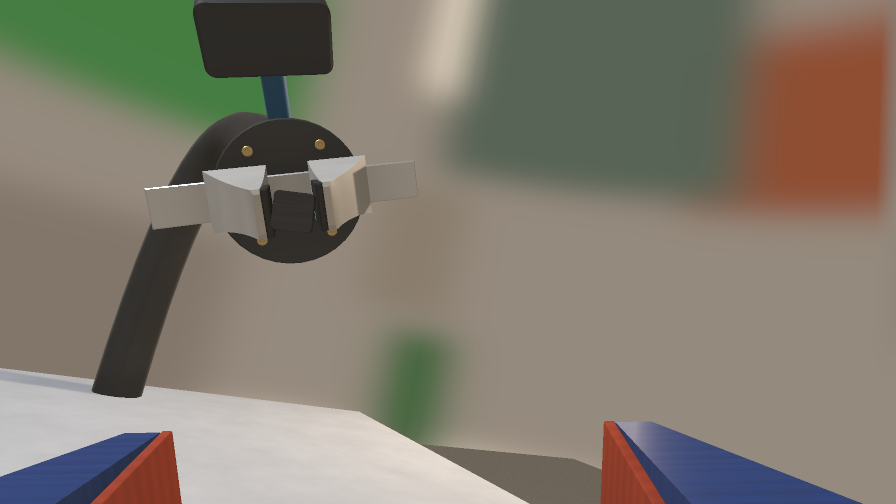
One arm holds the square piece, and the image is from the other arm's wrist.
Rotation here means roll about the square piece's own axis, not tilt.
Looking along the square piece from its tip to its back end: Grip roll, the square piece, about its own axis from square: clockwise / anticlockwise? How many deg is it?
clockwise, 14°

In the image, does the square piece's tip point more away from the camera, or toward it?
toward
